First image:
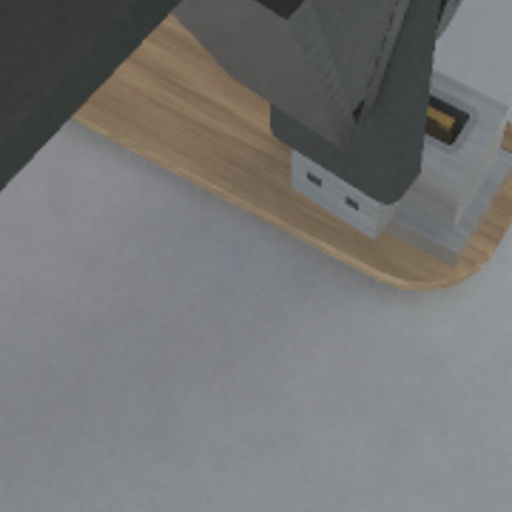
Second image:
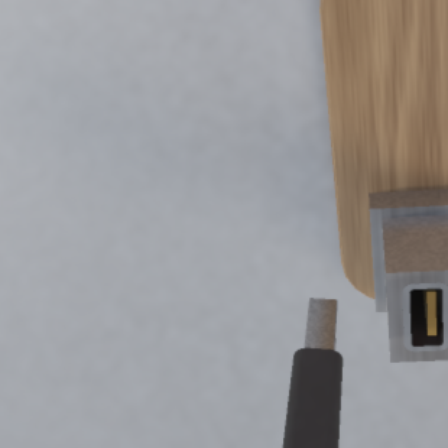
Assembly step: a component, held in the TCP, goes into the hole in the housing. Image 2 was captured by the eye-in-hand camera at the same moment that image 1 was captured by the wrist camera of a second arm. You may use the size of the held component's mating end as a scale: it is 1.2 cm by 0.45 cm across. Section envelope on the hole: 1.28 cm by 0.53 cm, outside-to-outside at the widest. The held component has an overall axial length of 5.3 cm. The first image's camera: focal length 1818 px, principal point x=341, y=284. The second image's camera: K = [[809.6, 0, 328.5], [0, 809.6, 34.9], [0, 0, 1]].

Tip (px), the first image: x=343, y=200
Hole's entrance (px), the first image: x=415, y=107
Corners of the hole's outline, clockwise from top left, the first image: x=380, y=69, x=471, y=115, x=451, y=147, x=359, y=100
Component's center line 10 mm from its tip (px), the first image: x=345, y=159
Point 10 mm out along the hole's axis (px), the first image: x=423, y=62
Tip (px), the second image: x=322, y=325
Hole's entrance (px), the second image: x=426, y=317
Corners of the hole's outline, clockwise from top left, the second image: x=409, y=289, x=442, y=287, x=443, y=345, x=411, y=346
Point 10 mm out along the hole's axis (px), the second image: x=433, y=369
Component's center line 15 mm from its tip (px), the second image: x=316, y=405
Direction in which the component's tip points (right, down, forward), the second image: [0.06, -0.44, 0.90]
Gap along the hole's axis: 1.5 mm
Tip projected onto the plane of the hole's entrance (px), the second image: x=322, y=318
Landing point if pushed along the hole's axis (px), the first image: x=342, y=206
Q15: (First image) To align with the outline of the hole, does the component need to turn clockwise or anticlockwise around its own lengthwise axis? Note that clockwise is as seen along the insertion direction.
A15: Anticlockwise
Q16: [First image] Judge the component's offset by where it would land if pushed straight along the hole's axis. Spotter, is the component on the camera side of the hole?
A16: Yes
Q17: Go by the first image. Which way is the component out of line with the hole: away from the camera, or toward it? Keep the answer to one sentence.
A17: It is out of line toward the camera.
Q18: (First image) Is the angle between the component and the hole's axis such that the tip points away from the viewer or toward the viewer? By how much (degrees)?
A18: Away, 2 deg
